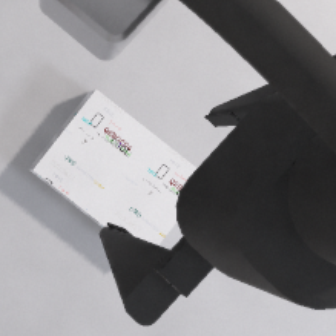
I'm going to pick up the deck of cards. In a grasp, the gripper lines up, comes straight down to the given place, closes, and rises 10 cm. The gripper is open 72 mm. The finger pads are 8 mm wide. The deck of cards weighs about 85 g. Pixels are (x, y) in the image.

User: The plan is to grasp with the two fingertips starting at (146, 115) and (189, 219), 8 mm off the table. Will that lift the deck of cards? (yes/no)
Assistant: no
